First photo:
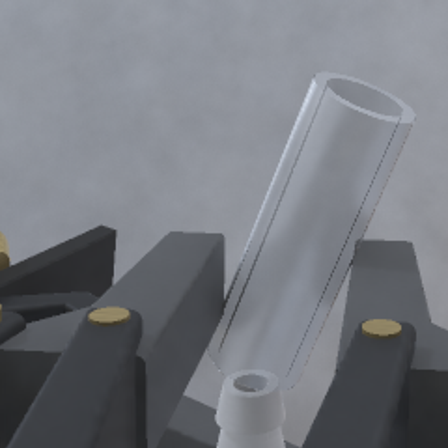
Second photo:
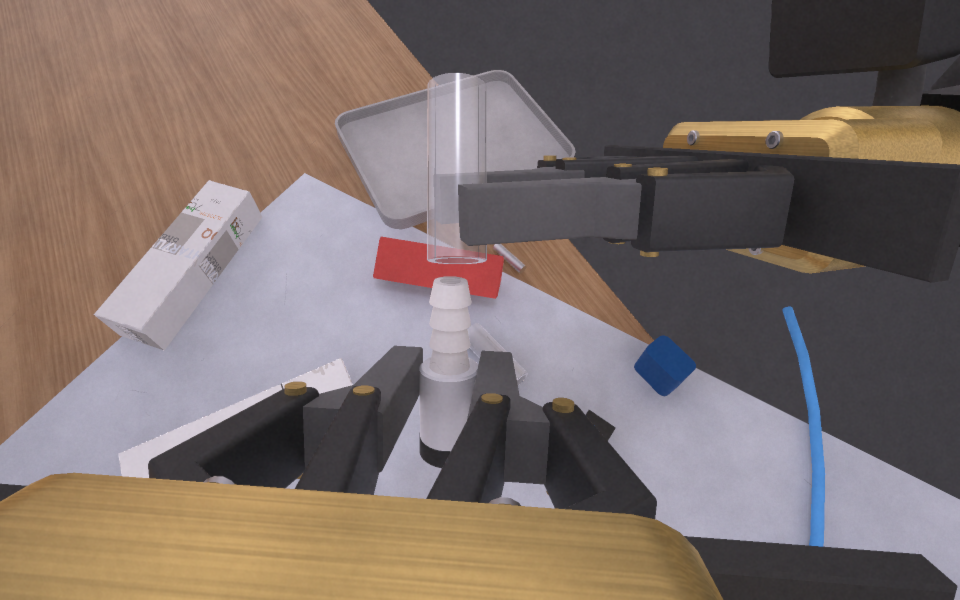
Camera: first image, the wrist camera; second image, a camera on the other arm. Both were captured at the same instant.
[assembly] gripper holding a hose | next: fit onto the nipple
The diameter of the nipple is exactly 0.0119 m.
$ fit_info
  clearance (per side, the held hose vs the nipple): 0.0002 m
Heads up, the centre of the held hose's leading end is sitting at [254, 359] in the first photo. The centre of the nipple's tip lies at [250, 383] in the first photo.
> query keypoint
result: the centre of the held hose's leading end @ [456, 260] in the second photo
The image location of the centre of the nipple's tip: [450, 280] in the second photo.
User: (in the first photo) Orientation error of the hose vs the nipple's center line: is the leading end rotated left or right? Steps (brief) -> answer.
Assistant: Leading end at [254, 359]
30 mm back along its center line: [319, 204]
If it were straight, that would be at [254, 185]
The difference has a component of 64.6 px right
At about 6.41 px/mm, that's 64.6 / 6.41 = 10.1 mm
Its tail end leans asin(10.1 / 30) = 20° that way, so its leading end points left
Final answer: left
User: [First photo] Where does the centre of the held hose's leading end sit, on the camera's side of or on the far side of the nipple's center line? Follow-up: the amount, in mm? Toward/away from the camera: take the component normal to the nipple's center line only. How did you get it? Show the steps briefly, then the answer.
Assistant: The first photo: leading end at [254, 359], nipple at [250, 383]
The second photo: leading end at [456, 260], nipple at [450, 280]
Let g be the gap along the axis, d the offset away from the first photo's camera, and s the offset to the right in the first photo
s ≈ 0.6 mm
In the first photo it looks 3.7 mm out along the axis: 0.88 g + 0.48 d = 3.7
In the second photo it looks 1.7 mm across the axis (right is positive): -0.92 d - 0.39 s = 1.7
Solving: g = 5.4 mm, d = -2.1 mm
Final answer: 2.1 mm to the camera's side
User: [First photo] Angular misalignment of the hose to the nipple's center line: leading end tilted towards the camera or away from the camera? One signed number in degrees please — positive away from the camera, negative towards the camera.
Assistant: 8
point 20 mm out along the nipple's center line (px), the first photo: [250, 271]
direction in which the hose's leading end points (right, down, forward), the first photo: [-0.37, 0.88, 0.31]
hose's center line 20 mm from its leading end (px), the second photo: [456, 189]
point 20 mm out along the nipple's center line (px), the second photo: [451, 208]
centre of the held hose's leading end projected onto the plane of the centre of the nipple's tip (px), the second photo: [456, 279]
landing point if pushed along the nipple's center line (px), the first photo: [254, 389]
